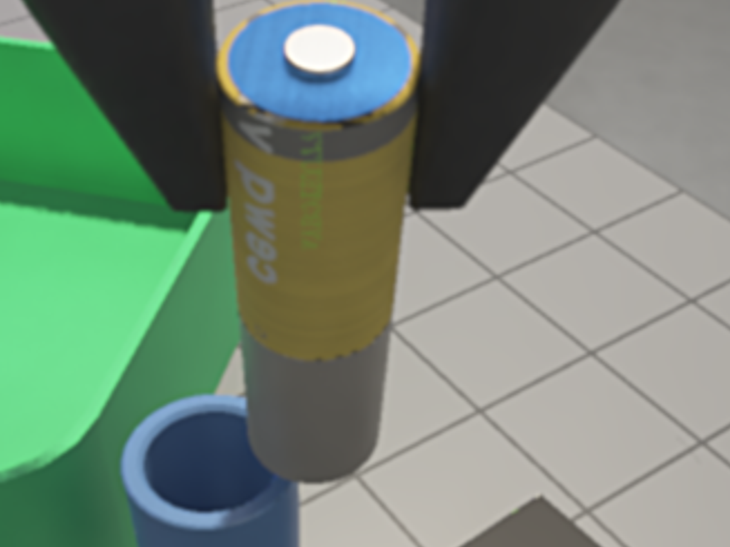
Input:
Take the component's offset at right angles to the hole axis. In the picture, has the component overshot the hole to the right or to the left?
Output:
It has overshot to the right.
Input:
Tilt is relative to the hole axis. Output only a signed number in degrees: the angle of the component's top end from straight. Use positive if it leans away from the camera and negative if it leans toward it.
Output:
-10
